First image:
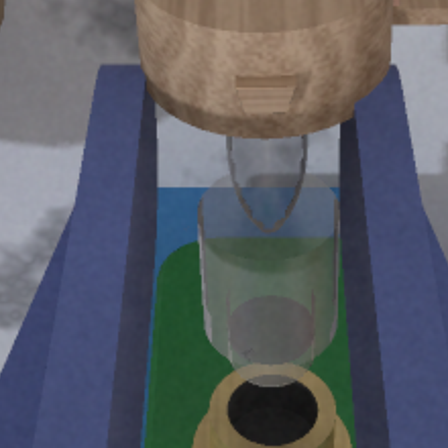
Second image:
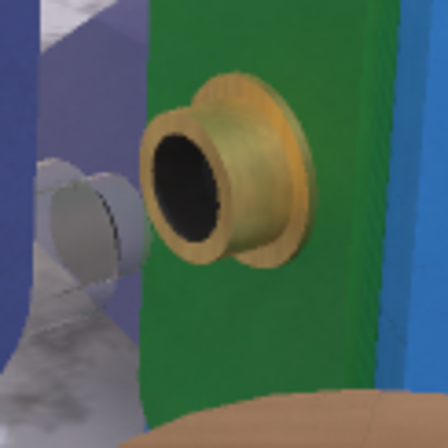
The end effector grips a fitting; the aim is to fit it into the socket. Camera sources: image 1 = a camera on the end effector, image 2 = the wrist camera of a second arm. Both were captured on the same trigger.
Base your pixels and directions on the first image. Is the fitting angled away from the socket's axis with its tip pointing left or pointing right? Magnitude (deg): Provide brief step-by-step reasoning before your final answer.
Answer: Tip at (271, 355)
30 mm back along its center line: (267, 139)
If it were straight, that would be at (274, 138)
The difference has a component of 7.9 px left
At about 10.65 px/mm, that's 7.9 / 10.65 = 0.7 mm
Its rear end leans asin(0.7 / 30) = 1° that way, so its tip points right
Answer: 1 deg right
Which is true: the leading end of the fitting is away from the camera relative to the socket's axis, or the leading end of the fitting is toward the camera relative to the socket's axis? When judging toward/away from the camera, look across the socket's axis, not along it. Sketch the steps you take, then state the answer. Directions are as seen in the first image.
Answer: The first image: tip at (271, 355), socket at (272, 409)
The second image: tip at (121, 221), socket at (184, 188)
Let g be the gap along the axis, d the offset away from the first image's camera, and s the offset to the right in the first image
s ≈ -0.2 mm
In the first image it looks 5.6 mm out along the axis: 0.64 g + 0.77 d = 5.6
In the second image it looks 1.4 mm across the axis (down is positive): 0.85 d - 0.52 s = 1.4
Solving: g = 6.9 mm, d = 1.5 mm
Answer: Away
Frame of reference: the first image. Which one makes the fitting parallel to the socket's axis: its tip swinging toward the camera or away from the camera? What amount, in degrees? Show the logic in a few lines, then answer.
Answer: Tip at (271, 355)
30 mm back along its center line: (267, 139)
If it were straight, that would be at (274, 138)
The difference has a component of 0.3 px toward the camera
At about 6.65 px/mm, that's 0.3 / 6.65 = 0.0 mm
Its rear end leans asin(0.0 / 30) = 0° that way
Answer: 0 deg
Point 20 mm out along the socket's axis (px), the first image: (274, 279)
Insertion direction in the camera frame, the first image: [0.00, 0.78, 0.62]
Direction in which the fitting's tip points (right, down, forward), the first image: [0.02, 0.78, 0.62]
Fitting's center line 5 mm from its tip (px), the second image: (75, 235)
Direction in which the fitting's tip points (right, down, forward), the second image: [0.84, -0.21, 0.49]
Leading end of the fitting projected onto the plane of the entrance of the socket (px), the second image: (185, 203)
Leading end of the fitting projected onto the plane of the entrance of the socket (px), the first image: (270, 398)
